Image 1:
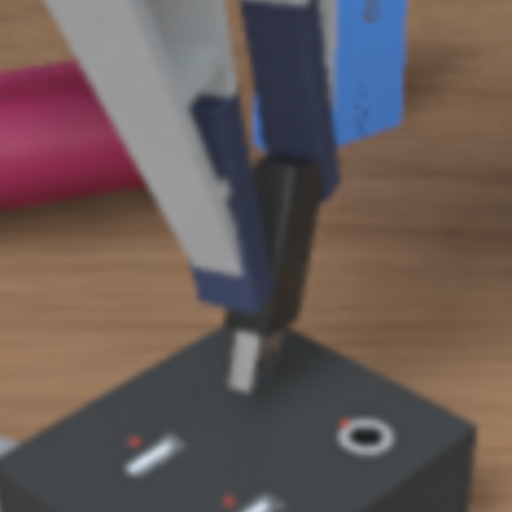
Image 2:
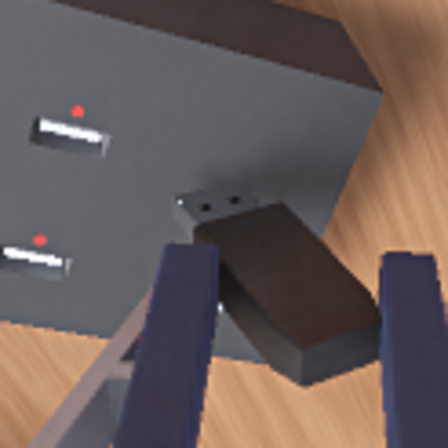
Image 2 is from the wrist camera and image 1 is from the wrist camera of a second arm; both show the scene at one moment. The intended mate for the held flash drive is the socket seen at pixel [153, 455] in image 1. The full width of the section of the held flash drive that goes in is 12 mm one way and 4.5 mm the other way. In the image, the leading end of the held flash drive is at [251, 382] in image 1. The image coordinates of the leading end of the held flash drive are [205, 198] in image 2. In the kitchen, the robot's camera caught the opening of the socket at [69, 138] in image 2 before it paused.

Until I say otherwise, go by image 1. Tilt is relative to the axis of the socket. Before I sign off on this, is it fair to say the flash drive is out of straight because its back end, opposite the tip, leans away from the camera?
Yes

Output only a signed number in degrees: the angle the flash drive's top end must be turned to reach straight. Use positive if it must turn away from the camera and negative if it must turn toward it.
-15.2

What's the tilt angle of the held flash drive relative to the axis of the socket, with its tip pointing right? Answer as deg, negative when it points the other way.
-11.0

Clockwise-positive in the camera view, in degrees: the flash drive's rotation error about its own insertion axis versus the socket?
-18.8°

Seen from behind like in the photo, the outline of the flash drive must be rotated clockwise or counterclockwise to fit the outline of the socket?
clockwise

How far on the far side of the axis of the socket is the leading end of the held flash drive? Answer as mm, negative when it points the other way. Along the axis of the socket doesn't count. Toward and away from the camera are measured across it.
13.8

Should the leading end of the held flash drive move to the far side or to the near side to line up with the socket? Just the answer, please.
near side

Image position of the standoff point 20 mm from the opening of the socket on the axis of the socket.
[145, 367]

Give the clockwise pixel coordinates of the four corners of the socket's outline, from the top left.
[120, 465], [169, 434], [187, 445], [137, 476]

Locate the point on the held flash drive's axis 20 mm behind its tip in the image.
[268, 283]

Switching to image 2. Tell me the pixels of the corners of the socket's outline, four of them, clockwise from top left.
[35, 116], [111, 134], [103, 160], [27, 142]

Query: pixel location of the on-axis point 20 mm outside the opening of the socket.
[71, 201]

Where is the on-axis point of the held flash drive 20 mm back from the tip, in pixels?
[261, 262]

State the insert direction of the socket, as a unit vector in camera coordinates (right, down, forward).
[-0.21, -0.51, 0.83]

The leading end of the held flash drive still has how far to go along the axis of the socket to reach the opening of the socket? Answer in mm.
5.3 mm

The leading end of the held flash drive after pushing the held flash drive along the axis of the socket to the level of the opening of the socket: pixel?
[201, 182]

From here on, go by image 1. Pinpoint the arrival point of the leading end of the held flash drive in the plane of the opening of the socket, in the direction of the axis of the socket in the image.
[252, 404]
